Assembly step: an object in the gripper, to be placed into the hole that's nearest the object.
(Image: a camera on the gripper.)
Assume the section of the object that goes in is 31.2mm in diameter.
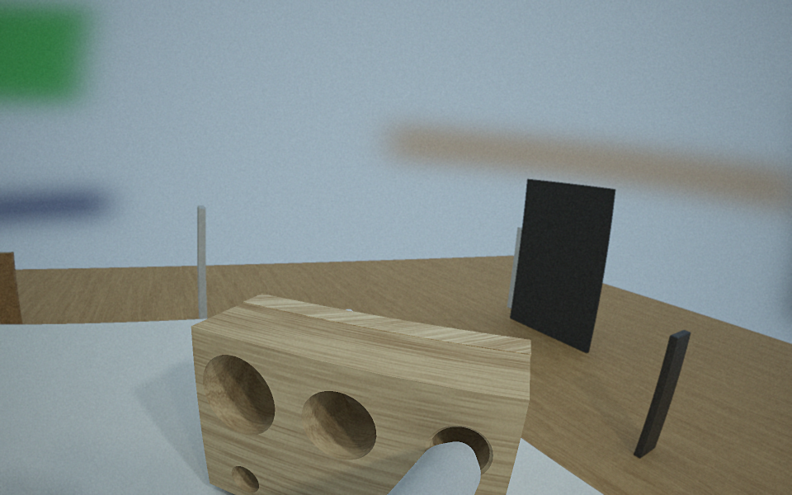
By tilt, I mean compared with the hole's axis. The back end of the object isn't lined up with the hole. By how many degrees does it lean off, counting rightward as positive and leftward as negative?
-6.2°
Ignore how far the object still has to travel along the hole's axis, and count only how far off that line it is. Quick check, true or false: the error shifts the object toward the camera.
True
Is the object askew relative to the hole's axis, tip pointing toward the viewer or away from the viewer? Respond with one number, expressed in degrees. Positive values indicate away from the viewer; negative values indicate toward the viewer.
13.0
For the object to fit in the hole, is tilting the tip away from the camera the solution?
No
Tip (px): (457,459)
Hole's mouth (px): (458,454)
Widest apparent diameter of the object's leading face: 39 px
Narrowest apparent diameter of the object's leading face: 35 px
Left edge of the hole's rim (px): (428,446)
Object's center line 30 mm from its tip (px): (442,482)
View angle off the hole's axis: 36.0°
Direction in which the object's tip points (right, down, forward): [0.34, 0.10, 0.94]
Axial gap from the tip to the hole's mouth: 6.7 mm
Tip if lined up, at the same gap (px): (456,461)
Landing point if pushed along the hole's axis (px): (459,452)
